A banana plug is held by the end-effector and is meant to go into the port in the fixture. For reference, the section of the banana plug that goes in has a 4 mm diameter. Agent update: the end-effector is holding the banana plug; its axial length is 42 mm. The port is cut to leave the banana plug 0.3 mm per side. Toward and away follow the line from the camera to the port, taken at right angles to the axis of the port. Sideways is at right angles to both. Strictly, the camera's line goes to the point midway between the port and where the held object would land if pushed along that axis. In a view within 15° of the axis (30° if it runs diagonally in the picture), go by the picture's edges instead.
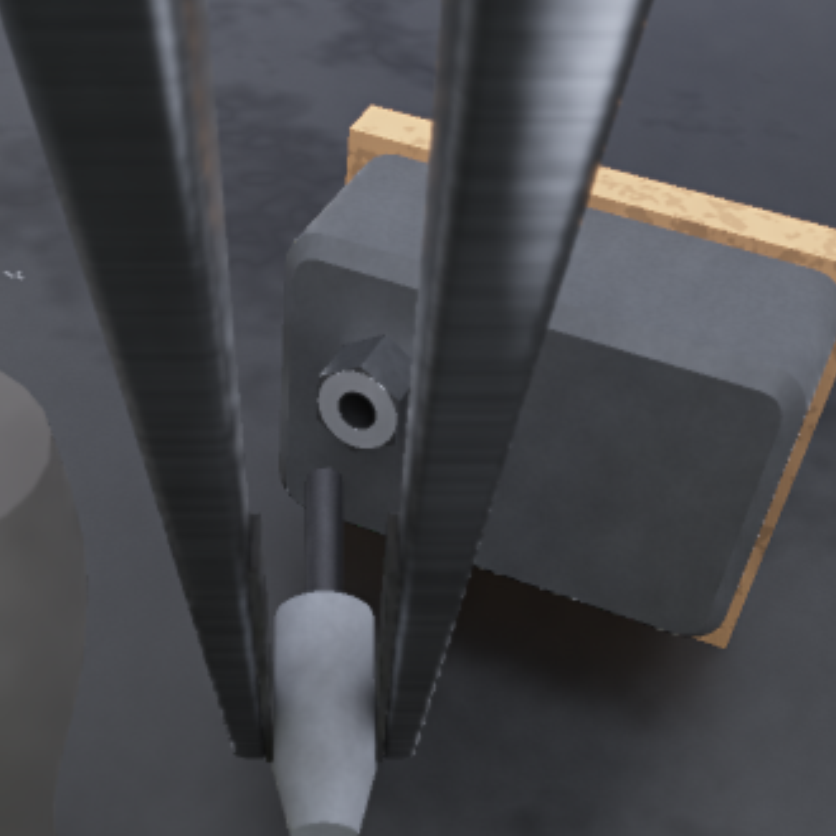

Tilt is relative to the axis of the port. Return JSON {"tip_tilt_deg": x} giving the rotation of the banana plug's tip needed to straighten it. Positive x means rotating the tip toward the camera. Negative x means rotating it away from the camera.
{"tip_tilt_deg": -3}
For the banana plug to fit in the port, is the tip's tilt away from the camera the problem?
No
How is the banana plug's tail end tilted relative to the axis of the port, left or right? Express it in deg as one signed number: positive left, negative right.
-29
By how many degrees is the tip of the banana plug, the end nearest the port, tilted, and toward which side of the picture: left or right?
29° to the left
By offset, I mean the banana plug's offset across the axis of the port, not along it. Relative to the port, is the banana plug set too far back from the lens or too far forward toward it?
Too far back from the lens, 5 mm.
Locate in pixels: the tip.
(324, 475)
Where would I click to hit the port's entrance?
(357, 410)
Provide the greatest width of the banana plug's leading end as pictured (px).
25 px
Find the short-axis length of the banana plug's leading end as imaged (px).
16 px
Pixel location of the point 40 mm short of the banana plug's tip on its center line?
(324, 812)
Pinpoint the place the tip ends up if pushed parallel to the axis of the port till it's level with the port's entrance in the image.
(346, 445)
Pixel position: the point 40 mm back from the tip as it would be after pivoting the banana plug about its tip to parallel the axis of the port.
(144, 717)
